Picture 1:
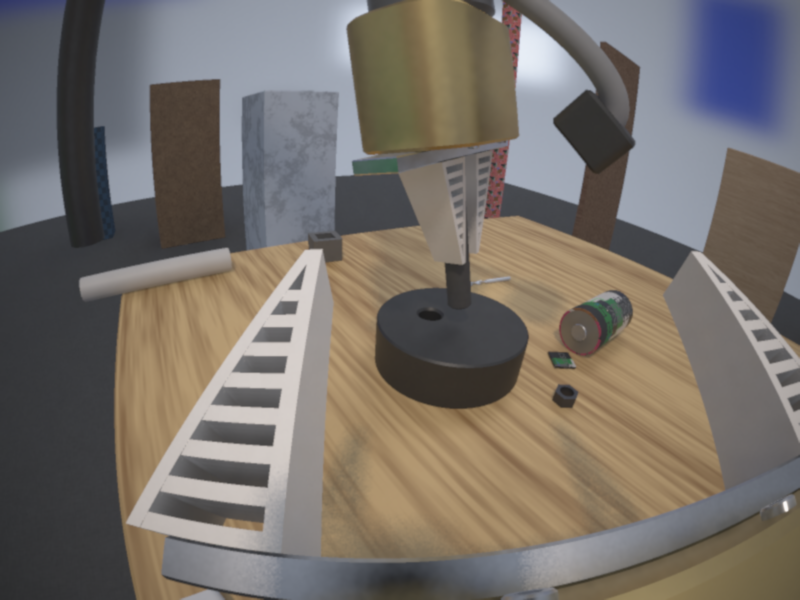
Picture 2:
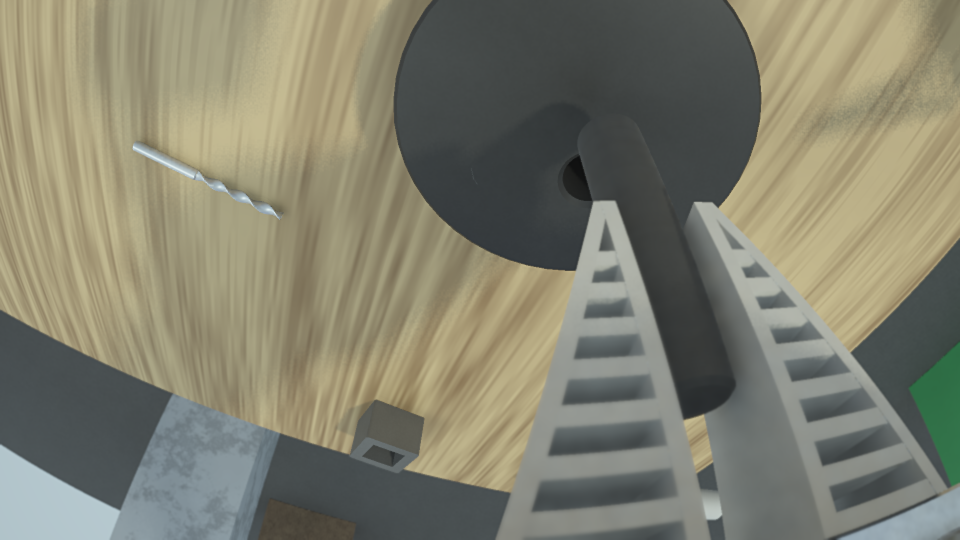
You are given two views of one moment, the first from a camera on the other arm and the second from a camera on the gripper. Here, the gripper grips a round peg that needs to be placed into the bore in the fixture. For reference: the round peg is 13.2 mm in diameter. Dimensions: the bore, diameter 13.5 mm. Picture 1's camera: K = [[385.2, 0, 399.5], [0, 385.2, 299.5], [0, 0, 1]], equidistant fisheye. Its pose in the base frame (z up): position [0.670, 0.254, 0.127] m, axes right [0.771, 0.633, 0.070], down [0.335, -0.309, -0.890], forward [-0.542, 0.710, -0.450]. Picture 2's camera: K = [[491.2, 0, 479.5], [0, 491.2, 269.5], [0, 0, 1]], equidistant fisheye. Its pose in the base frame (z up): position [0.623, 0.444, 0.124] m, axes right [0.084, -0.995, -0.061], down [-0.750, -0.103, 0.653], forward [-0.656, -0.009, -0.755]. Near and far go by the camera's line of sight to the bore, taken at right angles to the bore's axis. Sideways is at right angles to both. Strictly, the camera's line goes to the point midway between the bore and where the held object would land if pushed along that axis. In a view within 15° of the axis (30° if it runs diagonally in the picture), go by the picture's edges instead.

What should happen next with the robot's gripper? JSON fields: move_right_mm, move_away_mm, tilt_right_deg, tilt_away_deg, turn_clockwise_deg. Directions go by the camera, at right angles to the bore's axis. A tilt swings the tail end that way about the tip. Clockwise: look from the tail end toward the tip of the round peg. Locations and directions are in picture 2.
{"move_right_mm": -6.5, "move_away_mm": 15.9, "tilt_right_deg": -1, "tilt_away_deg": -11, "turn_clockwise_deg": 0}
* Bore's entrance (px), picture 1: x=430, y=313
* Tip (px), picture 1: x=459, y=304
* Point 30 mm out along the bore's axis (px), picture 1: x=436, y=265
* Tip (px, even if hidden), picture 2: x=608, y=138
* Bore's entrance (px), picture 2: x=590, y=180
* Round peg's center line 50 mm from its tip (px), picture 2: x=678, y=357
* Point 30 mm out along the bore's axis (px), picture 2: x=609, y=259
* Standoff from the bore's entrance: 12 mm
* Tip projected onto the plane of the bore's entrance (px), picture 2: x=599, y=115
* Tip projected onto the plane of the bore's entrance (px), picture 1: x=456, y=323
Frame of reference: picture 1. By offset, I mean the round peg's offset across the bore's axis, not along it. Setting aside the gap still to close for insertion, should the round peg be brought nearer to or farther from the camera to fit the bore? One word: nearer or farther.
farther
